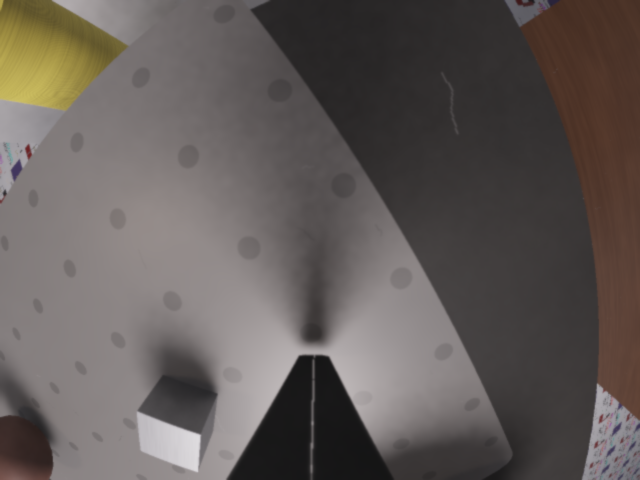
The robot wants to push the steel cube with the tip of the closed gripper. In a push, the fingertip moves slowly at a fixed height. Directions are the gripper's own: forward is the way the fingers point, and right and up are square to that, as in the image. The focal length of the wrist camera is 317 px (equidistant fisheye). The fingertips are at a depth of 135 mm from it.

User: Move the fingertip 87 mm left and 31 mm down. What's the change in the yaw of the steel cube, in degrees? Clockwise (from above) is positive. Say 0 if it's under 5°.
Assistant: -24

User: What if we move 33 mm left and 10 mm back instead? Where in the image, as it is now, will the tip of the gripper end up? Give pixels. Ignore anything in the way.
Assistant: [236, 366]
